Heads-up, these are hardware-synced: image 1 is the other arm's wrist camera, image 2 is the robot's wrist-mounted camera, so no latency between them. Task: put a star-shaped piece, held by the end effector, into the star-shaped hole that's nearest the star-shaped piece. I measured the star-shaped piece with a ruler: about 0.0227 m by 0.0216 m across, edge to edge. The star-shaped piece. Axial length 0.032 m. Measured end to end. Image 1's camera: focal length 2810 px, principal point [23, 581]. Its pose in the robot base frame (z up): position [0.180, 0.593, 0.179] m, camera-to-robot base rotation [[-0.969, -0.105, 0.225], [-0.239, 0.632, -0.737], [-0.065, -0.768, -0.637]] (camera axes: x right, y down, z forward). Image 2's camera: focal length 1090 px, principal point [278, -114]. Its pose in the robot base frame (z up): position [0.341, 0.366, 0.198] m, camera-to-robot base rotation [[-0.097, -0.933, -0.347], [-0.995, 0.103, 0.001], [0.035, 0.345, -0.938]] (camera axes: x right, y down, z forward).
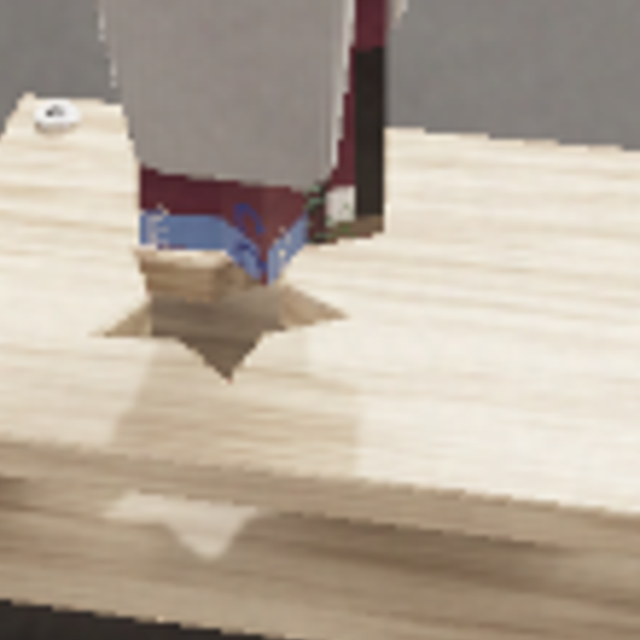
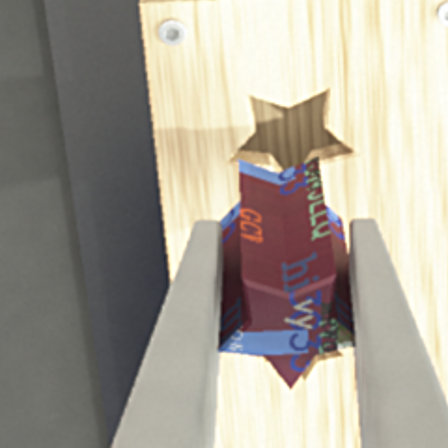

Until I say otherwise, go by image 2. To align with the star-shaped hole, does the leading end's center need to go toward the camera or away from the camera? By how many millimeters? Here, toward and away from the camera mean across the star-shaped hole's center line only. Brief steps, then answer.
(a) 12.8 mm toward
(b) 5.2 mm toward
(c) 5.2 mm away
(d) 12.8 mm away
Image 2: leading end at [279, 202], star-shaped hole at [290, 140]
Image 1: leading end at [260, 224], star-shaped hole at [216, 302]
Let g be the gap along the axis, d the offset away from image 2's camera, and s the offset to the right in image 2
s ≈ -2.8 mm
In image 2 it looks 10.5 mm out along the axis: 0.55 g + 0.83 d + 0.01 s = 10.5
In image 1 it looks 7.2 mm out along the axis: 0.83 g - 0.13 d + 0.54 s = 7.2
Solving: g = 11.3 mm, d = 5.2 mm
Final answer: b
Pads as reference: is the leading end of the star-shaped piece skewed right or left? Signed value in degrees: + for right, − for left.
-3
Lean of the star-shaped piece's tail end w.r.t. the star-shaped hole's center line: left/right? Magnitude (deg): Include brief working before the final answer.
Leading end at [279, 202]
30 mm back along its center line: [289, 321]
If it were straight, that would be at [286, 323]
The difference has a component of 3.6 px right
At about 6.57 px/mm, that's 3.6 / 6.57 = 0.5 mm
Its tail end leans asin(0.5 / 30) = 1° that way, so its leading end points left
Final answer: right, 1 degree
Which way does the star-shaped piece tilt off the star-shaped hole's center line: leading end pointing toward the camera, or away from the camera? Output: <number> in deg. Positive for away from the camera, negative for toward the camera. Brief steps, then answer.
If it were straight, the star-shaped piece would be seen about 36° from end-on
It's seen about 36° from end-on
Its tail end leans 36 - 36 = 0°
Final answer: 0
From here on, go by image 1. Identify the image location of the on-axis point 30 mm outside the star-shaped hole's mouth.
[209, 27]
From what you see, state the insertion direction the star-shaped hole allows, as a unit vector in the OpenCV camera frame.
[0.06, 0.77, 0.64]
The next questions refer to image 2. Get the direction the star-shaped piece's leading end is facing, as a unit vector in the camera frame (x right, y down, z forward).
[-0.05, -0.33, 0.94]
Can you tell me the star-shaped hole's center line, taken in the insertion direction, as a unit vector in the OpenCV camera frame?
[-0.04, -0.34, 0.94]
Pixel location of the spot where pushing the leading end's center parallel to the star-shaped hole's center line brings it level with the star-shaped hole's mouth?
[276, 165]
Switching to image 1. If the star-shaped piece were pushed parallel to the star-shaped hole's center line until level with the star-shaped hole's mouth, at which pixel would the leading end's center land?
[261, 323]
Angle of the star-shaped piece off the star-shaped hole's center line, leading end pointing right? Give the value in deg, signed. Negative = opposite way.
0
